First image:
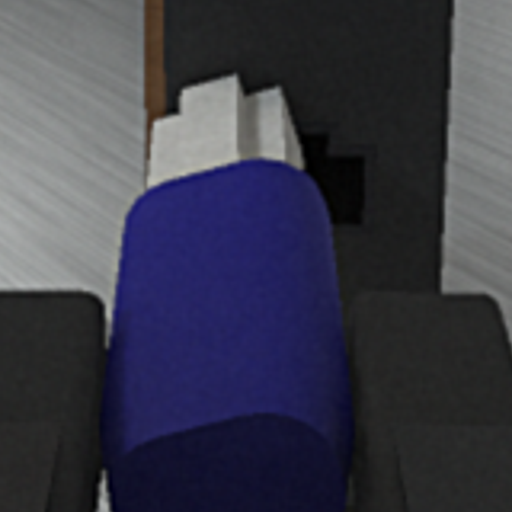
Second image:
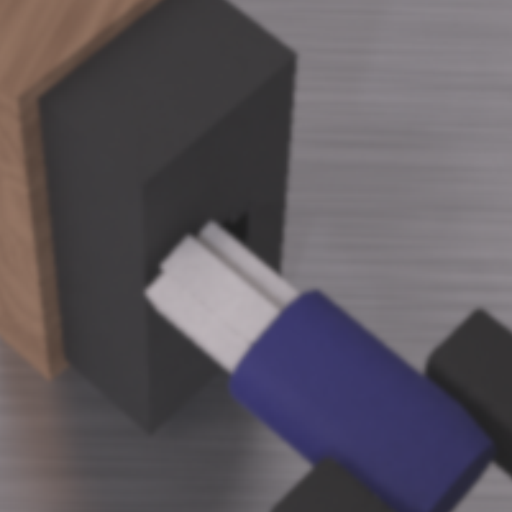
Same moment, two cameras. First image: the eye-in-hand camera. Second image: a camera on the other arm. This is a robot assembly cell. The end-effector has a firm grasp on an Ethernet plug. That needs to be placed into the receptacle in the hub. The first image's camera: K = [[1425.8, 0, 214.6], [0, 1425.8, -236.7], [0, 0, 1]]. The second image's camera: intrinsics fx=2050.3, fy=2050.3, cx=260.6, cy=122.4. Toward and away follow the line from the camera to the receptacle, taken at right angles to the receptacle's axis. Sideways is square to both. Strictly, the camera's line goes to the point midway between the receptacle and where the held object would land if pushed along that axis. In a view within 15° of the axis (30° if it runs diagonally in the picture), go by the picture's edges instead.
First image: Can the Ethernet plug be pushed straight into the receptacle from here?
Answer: Not yet. Twist the Ethernet plug 16.9 degrees clockwise, as seen from its tail end. Move the Ethernet plug 6 mm to the right and 6 mm further from the camera. Then push it straight in.

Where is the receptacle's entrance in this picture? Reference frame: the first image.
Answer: [297, 189]

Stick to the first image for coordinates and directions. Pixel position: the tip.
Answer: [227, 135]

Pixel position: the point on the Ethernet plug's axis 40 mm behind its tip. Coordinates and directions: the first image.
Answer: [226, 462]

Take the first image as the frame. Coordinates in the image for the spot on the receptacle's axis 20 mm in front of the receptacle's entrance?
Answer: [309, 330]

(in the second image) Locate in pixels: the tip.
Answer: [183, 264]

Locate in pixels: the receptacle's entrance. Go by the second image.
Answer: [214, 253]

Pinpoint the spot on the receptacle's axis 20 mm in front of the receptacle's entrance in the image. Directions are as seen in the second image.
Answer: [333, 353]

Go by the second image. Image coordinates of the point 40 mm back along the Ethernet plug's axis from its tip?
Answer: [435, 478]

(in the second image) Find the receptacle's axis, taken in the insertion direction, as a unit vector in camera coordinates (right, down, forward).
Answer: [-0.73, -0.58, 0.37]

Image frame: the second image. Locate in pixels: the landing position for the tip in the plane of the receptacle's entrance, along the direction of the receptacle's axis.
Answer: [178, 260]

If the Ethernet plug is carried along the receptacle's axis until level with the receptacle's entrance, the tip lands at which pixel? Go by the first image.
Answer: [227, 131]

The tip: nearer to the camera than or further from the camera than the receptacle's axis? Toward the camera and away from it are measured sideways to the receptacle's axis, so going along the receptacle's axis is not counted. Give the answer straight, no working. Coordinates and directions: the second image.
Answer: Nearer

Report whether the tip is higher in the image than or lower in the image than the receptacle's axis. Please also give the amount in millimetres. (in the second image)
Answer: Lower, 3 mm

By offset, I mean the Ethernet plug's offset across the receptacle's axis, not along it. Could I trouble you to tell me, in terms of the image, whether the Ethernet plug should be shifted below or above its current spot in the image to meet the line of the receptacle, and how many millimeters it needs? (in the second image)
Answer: Above, 3 mm
